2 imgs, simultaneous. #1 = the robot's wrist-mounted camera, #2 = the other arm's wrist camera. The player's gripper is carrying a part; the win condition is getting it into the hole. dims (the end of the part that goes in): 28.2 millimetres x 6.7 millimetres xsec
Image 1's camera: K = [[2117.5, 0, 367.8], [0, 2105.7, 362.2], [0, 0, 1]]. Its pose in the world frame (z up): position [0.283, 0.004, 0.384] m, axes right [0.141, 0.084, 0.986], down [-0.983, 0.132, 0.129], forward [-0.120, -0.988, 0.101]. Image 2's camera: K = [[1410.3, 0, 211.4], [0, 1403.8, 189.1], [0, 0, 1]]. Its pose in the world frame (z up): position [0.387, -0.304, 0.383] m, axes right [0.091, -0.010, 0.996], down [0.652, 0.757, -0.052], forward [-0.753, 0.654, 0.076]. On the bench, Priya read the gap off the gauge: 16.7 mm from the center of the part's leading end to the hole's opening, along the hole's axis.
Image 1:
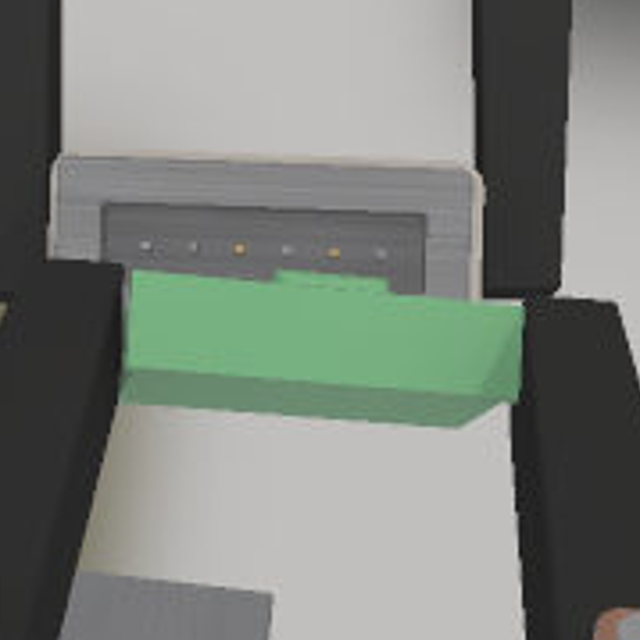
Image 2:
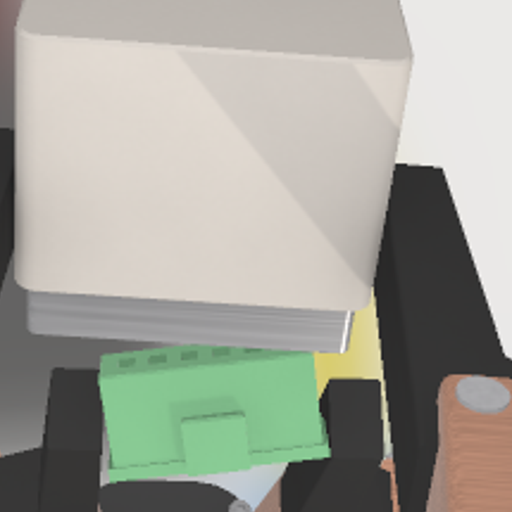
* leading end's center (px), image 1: [290, 376]
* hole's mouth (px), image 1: [263, 248]
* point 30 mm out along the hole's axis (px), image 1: [251, 224]
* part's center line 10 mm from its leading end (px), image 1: [315, 351]
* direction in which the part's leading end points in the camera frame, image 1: [-0.22, 0.20, 0.95]
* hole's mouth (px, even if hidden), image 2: [189, 304]
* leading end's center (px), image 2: [205, 353]
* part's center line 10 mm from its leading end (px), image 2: [214, 418]
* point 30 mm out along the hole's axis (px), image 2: [173, 485]
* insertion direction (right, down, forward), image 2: [0.08, -0.84, -0.54]
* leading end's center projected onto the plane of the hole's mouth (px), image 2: [215, 251]
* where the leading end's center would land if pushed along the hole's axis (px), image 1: [293, 376]
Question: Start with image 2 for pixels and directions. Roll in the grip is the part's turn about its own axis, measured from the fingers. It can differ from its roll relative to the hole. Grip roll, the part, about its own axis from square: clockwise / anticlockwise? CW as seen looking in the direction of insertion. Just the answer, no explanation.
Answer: anticlockwise
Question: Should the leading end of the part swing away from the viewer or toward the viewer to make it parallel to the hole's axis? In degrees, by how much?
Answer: 11 deg toward
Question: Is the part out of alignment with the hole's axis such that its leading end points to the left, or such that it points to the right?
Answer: left
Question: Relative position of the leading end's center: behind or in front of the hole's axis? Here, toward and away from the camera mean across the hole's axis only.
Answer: behind
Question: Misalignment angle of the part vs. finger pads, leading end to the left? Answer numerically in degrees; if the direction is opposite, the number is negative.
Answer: 11
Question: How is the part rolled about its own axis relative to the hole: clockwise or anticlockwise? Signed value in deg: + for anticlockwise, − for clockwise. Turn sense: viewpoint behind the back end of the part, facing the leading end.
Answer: -2
